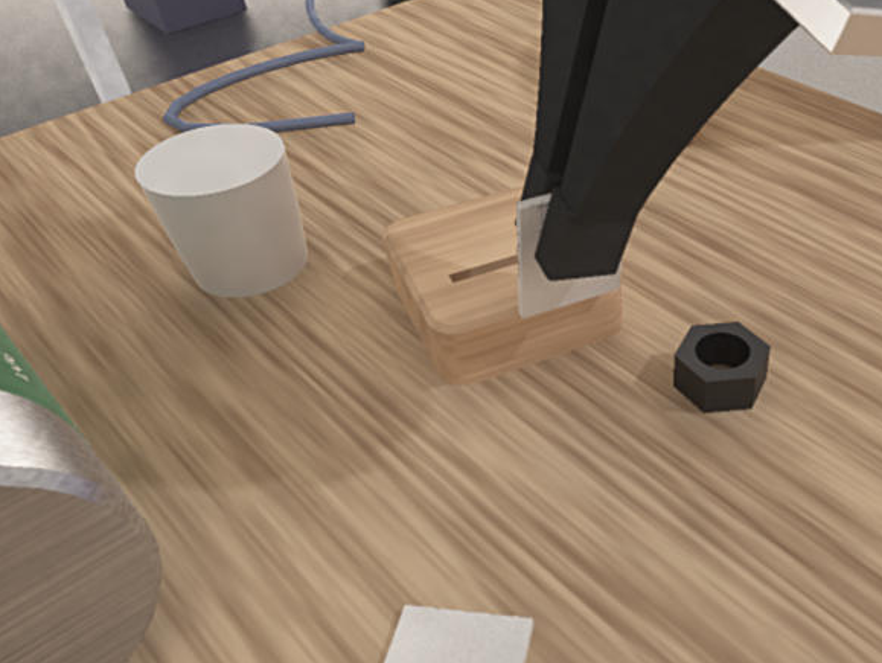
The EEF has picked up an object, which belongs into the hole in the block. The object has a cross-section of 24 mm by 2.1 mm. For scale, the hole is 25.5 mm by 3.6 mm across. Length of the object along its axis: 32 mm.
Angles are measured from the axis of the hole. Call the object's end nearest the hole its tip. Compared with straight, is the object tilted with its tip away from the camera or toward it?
It's tilted with its tip away from the camera.
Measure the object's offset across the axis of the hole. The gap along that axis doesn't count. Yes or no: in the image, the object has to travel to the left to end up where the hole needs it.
Yes
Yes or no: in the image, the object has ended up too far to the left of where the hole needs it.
No
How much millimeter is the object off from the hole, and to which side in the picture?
14.9 mm to the right
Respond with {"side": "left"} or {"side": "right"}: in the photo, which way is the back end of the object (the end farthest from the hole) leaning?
{"side": "right"}
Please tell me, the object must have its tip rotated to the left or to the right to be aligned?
To the right.
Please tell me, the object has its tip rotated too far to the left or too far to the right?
Too far to the left.
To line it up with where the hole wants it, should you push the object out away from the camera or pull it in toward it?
Push out
